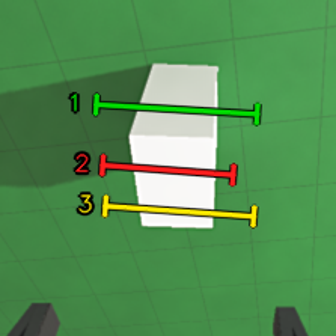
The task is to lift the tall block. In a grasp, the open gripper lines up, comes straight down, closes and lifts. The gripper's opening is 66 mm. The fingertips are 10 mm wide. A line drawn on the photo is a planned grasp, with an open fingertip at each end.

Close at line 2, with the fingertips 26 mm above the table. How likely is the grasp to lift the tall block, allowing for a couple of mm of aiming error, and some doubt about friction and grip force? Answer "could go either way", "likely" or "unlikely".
likely
